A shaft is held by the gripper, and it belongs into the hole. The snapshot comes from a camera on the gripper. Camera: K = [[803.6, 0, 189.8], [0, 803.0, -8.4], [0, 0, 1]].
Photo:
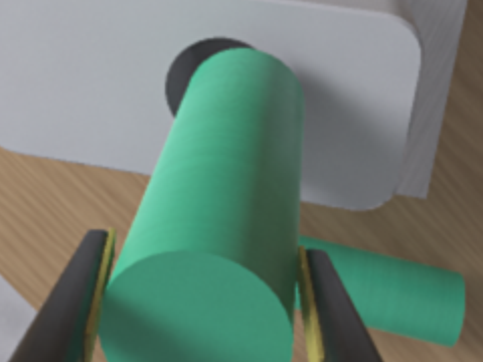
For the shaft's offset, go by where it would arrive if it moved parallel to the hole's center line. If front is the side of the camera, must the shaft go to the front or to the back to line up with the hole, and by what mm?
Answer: To the back, 1.5 mm.

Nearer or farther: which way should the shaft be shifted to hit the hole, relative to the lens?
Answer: Farther

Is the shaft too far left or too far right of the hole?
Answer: right

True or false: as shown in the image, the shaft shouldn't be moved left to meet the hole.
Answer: False
